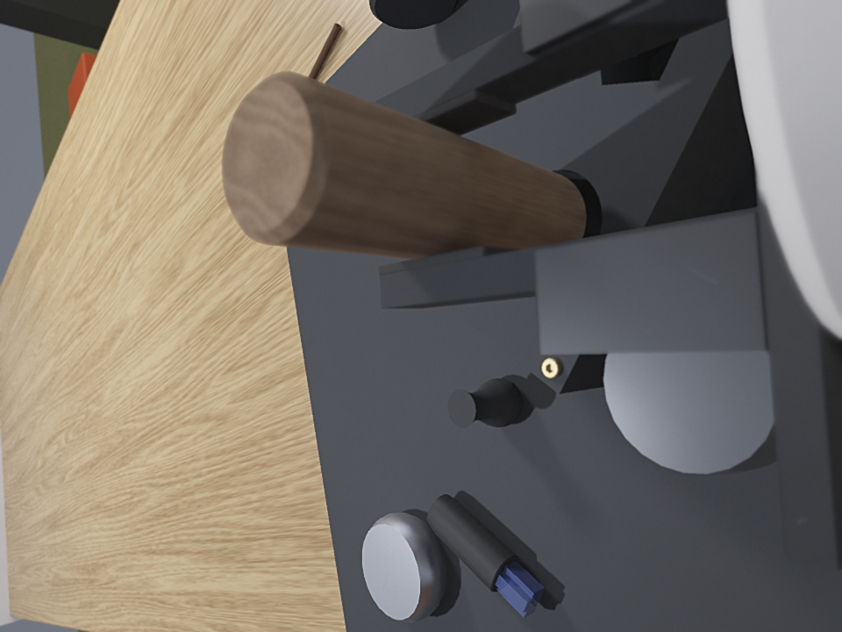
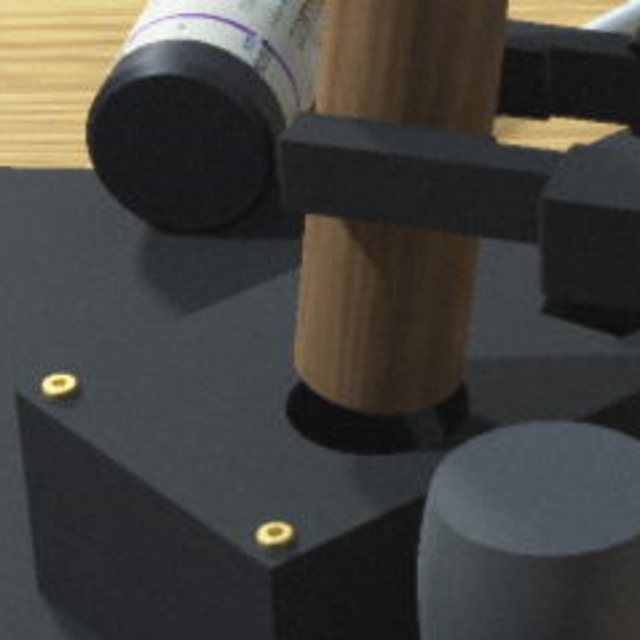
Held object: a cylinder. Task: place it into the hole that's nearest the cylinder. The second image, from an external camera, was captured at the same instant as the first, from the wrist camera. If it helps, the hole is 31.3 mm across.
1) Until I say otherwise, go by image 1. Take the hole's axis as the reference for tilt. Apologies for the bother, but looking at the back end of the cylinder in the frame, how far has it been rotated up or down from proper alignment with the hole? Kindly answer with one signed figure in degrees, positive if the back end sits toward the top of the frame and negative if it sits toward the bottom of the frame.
+2°
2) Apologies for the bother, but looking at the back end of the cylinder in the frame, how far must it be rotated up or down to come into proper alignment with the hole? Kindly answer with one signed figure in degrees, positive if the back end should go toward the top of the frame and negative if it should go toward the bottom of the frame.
-2°
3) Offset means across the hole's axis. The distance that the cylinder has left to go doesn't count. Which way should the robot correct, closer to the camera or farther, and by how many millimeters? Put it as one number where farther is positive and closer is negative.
+0.6 mm
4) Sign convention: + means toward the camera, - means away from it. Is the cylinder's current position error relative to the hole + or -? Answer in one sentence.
The error is +.
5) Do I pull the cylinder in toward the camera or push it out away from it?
Push it out away from the camera, 0.6 mm.
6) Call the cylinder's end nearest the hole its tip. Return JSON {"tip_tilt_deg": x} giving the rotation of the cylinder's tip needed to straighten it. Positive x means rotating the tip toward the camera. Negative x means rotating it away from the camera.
{"tip_tilt_deg": 8}
